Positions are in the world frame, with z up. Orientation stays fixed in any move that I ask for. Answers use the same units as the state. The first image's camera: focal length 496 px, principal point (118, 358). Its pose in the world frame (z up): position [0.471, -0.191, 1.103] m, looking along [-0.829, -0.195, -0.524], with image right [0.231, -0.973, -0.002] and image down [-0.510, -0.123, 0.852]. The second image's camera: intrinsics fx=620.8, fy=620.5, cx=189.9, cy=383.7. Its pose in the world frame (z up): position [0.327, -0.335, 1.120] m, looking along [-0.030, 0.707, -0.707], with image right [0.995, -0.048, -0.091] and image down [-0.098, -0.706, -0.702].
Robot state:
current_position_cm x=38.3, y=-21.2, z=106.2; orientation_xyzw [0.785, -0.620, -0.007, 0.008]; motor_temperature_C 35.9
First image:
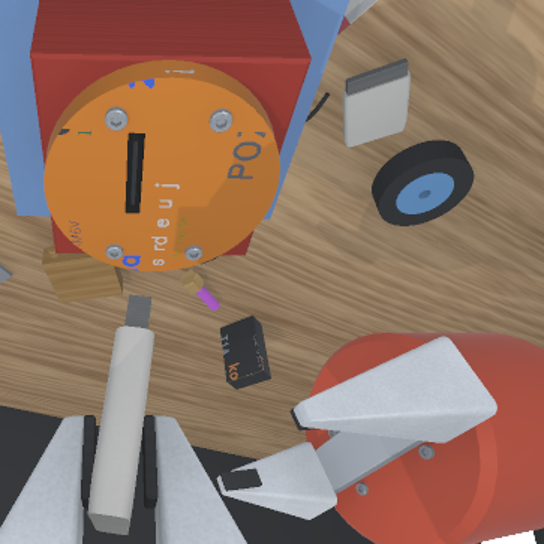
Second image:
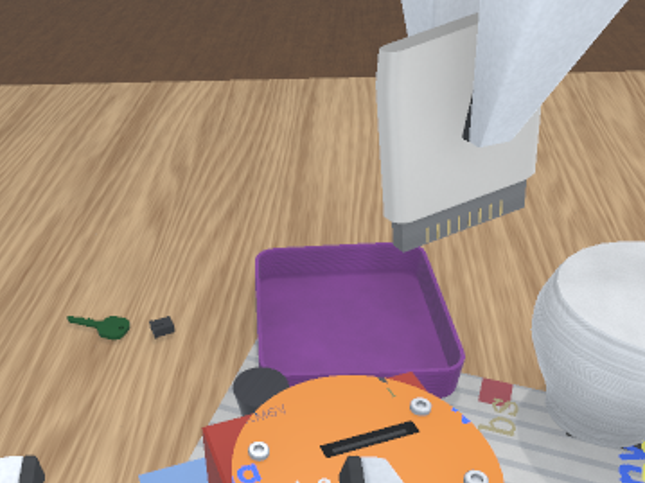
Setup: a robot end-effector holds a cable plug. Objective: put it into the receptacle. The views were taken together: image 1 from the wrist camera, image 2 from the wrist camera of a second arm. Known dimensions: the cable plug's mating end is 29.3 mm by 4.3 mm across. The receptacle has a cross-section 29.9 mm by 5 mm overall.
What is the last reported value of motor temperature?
35.9 C
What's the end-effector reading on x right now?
38.3
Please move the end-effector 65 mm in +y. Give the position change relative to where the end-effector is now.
x=0.0, y=6.5, z=0.0
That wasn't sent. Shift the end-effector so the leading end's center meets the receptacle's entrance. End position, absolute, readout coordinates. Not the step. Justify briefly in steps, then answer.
Now at x=38.3, y=-21.2, z=106.2
Move by x=-1.3, y=-0.3, z=-6.8
x: 38.3 - 1.3 = 37.0
y: -21.2 - 0.3 = -21.5
z: 106.2 - 6.8 = 99.4
=> x=37.0, y=-21.5, z=99.4
